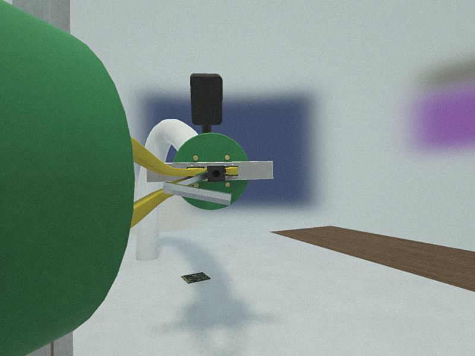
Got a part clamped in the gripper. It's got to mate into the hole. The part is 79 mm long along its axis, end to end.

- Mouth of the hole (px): (216, 173)
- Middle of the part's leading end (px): (207, 174)
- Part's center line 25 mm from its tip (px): (199, 177)
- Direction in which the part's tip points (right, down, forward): [0.09, -0.09, 0.99]
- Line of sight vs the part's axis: 13 degrees
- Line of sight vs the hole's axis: 1 degree

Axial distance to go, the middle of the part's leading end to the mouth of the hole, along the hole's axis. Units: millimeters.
Can't tell exactly when looking along the axis: about 0 to 7 mm. A look from the side would help.
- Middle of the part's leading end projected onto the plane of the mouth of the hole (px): (207, 174)

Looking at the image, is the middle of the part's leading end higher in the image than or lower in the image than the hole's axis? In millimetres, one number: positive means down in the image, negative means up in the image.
0.6

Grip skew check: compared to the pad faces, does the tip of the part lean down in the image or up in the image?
Up

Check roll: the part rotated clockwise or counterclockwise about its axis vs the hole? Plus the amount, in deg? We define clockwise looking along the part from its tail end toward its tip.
Hard to tell from this view: probably between 26 degrees clockwise and 7 degrees counterclockwise. A closer look or another angle would help.

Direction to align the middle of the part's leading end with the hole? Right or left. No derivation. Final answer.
Right

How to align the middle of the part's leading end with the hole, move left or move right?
Right

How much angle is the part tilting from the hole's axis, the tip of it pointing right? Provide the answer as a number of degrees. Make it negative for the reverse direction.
9

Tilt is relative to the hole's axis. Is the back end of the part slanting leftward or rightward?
It slants leftward.

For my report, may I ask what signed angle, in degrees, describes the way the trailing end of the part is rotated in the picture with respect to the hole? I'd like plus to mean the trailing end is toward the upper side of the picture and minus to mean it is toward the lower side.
-4°
